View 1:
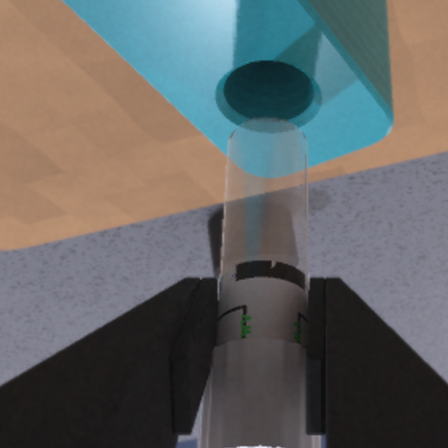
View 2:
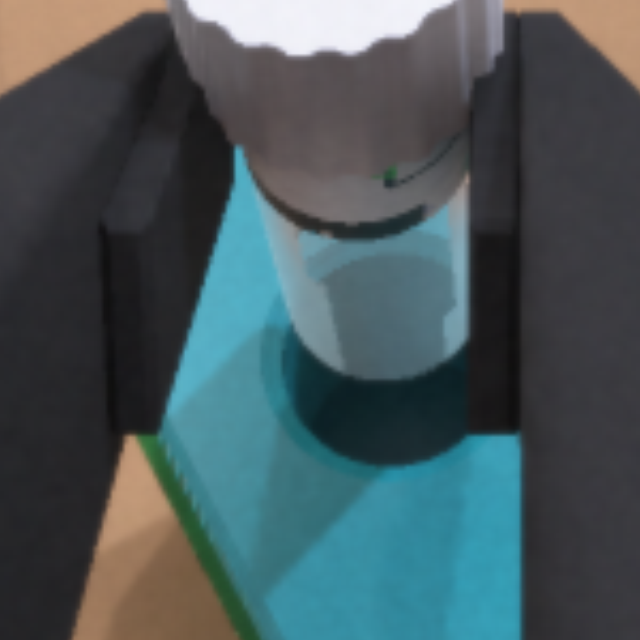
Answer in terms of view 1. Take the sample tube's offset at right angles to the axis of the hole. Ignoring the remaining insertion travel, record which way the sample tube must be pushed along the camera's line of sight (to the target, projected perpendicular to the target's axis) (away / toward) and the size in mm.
Toward, 2 mm
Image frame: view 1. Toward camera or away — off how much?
2 mm away from the camera.
